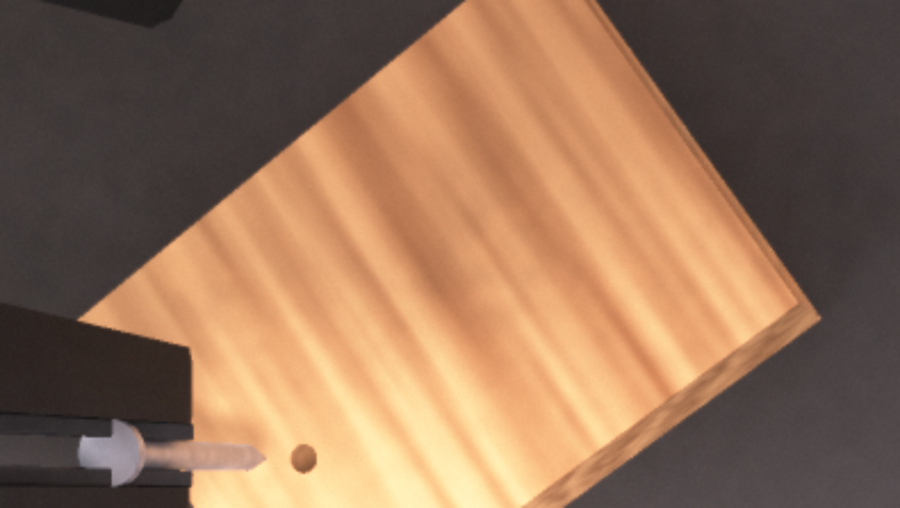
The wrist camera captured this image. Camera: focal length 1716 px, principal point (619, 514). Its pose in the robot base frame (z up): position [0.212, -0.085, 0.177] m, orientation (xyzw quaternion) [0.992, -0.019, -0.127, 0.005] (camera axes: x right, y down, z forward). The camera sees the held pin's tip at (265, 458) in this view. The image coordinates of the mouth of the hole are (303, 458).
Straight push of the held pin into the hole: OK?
Yes. It's lined up and straight, so push it straight in.

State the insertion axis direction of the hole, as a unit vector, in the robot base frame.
[0.00, 0.00, -1.00]

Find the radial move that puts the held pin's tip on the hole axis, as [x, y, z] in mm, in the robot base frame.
[0.1, 0.1, 0.0]

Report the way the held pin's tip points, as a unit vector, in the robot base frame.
[0.00, 0.00, -1.00]

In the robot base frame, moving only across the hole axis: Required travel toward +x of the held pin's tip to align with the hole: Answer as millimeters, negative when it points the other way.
0
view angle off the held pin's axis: 26 deg
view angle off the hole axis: 25 deg
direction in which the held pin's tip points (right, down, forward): [0.25, -0.02, 0.97]
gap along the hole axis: 9 mm
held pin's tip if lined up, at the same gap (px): (265, 457)
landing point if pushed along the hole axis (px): (303, 459)
